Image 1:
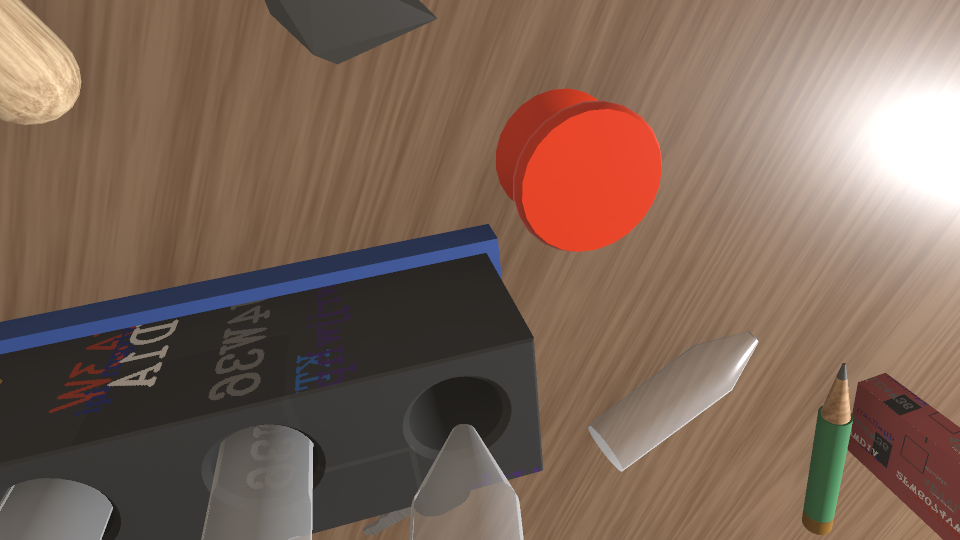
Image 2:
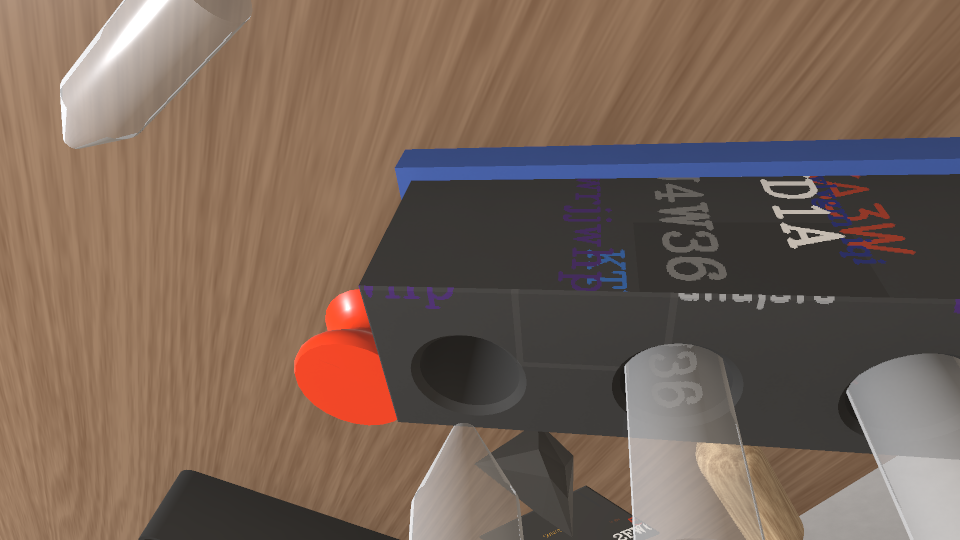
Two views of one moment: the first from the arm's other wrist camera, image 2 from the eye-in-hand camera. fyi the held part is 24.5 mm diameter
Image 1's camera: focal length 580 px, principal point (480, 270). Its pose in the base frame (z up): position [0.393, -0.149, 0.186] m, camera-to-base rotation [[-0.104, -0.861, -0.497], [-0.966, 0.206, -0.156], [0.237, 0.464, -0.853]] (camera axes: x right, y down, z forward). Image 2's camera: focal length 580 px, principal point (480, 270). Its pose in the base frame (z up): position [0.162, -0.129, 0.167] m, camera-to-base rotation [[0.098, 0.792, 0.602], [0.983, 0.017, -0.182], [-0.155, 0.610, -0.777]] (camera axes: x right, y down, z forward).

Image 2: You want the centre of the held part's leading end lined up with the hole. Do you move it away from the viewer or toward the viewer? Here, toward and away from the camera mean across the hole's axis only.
toward
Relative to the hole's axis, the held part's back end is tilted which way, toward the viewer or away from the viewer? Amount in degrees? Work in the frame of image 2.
6.5 degrees toward
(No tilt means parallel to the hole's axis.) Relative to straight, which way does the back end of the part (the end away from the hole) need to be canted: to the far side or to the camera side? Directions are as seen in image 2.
Far side
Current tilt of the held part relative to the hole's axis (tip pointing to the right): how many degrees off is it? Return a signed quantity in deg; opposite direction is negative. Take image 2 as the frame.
-10.4
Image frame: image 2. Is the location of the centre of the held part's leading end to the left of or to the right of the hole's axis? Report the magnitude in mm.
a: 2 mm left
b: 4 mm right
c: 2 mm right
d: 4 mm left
c
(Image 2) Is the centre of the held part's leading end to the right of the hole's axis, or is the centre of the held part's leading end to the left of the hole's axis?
right
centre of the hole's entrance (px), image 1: (458, 419)
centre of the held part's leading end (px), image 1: (463, 431)
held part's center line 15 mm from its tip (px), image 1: (464, 481)
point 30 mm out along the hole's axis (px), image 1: (484, 506)
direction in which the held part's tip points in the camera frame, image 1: [-0.04, -0.55, 0.83]
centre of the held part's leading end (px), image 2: (463, 430)
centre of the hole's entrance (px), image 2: (467, 377)
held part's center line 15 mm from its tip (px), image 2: (464, 480)
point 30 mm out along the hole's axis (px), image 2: (445, 478)
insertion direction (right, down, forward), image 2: [0.15, -0.61, 0.78]
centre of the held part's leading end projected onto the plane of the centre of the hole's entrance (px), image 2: (471, 395)
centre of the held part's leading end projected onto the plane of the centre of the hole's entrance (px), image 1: (454, 401)
